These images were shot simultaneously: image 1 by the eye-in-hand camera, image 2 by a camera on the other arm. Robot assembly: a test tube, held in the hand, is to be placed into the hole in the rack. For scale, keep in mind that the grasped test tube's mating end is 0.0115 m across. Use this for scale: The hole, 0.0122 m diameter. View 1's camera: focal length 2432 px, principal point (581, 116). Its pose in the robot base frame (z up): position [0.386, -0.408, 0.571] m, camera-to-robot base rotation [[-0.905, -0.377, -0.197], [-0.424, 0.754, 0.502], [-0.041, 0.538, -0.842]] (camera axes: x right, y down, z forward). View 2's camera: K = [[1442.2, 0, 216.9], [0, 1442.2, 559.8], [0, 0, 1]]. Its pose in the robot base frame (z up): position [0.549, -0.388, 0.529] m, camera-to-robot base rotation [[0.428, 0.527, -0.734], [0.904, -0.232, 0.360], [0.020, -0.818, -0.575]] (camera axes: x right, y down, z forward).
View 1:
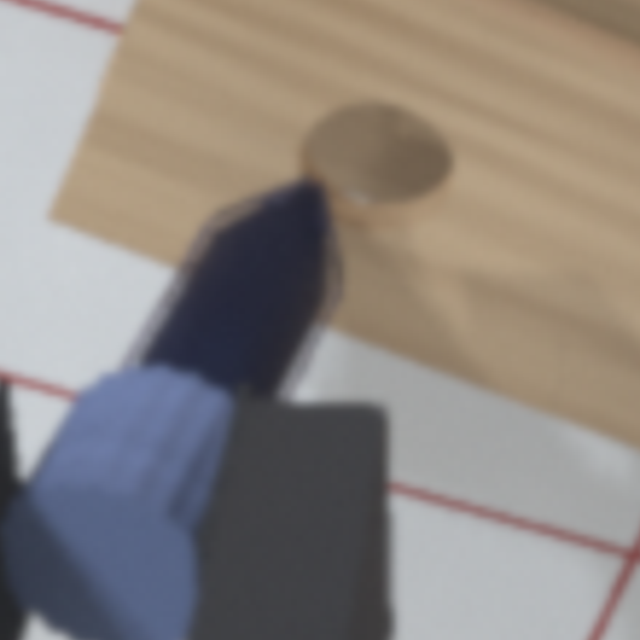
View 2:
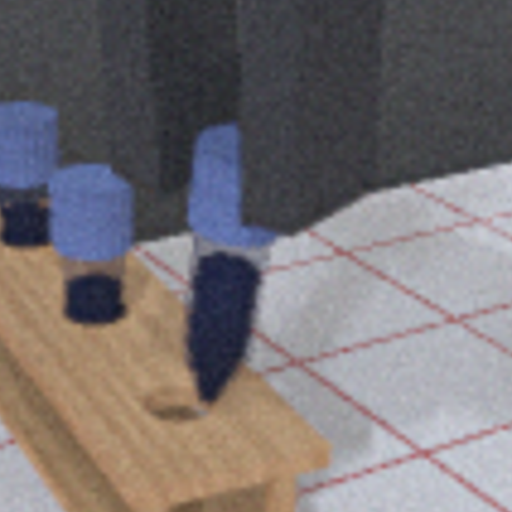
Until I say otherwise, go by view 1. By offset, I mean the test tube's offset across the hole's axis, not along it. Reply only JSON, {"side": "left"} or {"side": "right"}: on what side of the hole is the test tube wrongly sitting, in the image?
{"side": "left"}
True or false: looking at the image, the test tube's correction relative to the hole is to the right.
True
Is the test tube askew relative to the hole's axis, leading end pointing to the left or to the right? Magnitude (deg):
Right, 9°
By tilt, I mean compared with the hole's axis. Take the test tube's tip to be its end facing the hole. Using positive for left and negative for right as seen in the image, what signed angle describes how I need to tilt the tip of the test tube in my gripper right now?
9°
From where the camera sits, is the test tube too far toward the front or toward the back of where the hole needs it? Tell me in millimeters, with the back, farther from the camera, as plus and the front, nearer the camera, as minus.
+2.3 mm
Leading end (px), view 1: (310, 191)
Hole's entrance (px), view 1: (376, 168)
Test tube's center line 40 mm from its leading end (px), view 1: (126, 531)
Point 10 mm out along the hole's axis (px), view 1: (361, 243)
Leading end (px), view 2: (207, 401)
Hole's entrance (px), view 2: (179, 403)
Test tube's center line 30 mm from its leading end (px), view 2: (234, 235)
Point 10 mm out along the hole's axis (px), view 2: (179, 347)
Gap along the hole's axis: 1.5 mm
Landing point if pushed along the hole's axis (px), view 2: (207, 410)
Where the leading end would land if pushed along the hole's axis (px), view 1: (313, 180)
